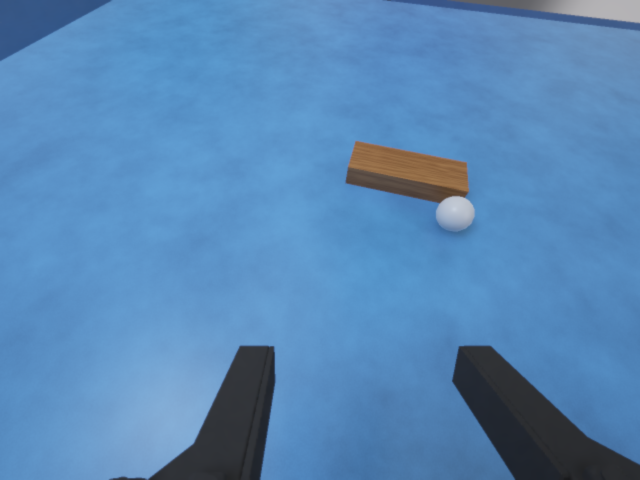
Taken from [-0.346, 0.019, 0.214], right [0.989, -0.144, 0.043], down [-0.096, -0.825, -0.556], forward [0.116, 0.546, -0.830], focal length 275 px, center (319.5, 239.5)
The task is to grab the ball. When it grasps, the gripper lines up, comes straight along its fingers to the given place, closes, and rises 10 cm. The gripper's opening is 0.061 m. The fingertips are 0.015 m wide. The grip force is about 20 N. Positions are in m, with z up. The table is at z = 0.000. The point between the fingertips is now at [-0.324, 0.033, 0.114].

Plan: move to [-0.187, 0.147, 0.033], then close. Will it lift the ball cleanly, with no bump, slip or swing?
No
